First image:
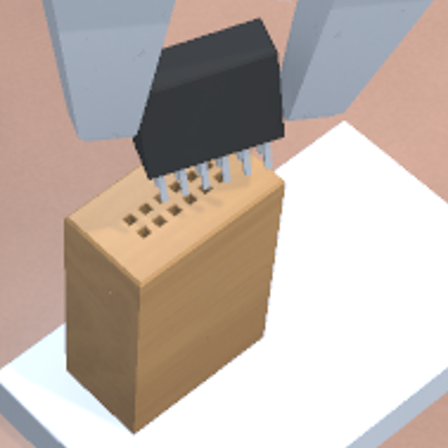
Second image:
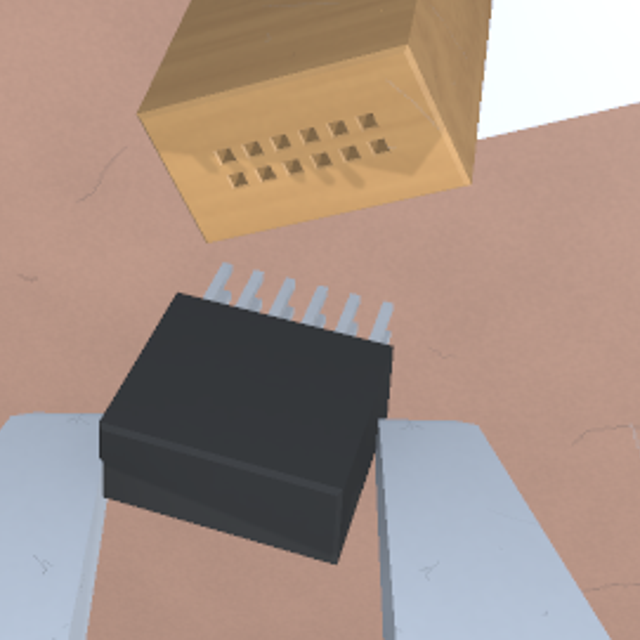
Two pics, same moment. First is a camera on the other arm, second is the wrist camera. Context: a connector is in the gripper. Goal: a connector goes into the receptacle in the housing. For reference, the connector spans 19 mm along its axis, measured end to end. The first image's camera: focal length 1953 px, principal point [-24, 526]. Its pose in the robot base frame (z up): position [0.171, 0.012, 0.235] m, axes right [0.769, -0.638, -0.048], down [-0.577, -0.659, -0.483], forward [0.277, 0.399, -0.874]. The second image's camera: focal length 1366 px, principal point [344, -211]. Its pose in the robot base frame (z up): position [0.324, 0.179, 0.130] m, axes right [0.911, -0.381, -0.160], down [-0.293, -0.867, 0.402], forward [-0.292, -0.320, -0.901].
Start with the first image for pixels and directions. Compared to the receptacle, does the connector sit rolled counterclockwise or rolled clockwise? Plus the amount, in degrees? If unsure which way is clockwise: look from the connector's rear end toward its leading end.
25° clockwise
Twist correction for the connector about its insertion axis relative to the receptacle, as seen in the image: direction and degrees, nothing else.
counterclockwise 25°
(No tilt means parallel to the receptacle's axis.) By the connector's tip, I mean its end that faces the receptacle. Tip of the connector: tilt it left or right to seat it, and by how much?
Left by 8°
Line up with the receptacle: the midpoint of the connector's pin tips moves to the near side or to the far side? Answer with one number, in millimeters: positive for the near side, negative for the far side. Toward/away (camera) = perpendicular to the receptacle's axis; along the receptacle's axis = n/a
-4.3
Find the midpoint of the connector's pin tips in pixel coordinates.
[213, 175]
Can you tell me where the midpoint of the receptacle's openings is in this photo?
[175, 198]
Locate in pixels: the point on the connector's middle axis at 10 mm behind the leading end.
[205, 115]
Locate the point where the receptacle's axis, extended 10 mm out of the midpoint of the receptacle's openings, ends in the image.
[178, 145]
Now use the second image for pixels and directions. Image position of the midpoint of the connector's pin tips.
[305, 300]
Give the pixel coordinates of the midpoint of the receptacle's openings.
[301, 152]
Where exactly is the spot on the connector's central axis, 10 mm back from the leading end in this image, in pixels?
[262, 392]
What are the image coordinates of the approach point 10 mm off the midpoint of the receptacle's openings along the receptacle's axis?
[275, 238]
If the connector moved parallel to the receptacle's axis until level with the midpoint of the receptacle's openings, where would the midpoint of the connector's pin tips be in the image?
[328, 210]
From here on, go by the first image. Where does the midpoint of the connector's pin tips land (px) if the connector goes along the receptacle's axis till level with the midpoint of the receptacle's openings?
[208, 228]
